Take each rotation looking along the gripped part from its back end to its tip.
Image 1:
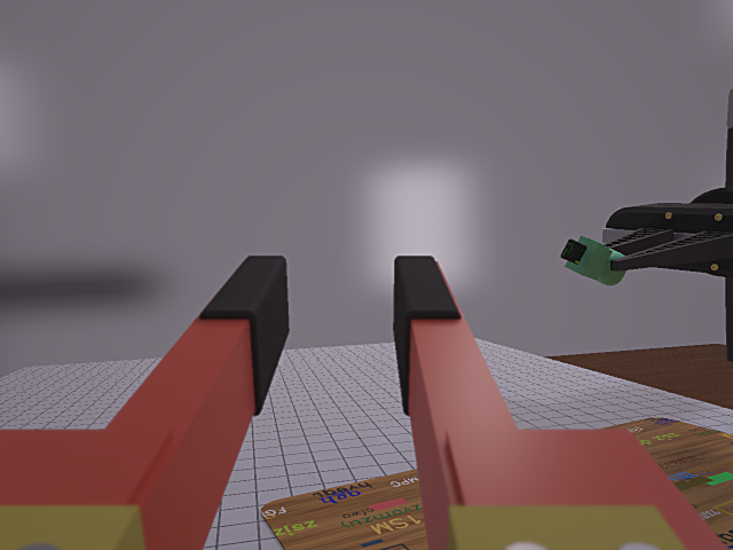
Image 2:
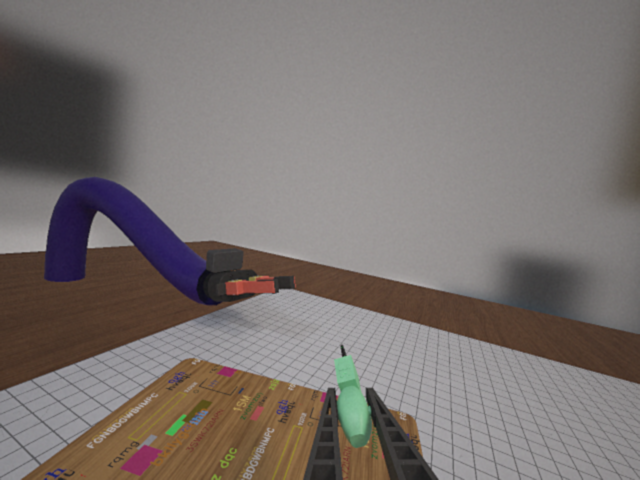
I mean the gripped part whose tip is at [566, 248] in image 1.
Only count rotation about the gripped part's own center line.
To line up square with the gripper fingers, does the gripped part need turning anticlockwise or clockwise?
Clockwise

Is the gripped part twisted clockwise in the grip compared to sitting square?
No
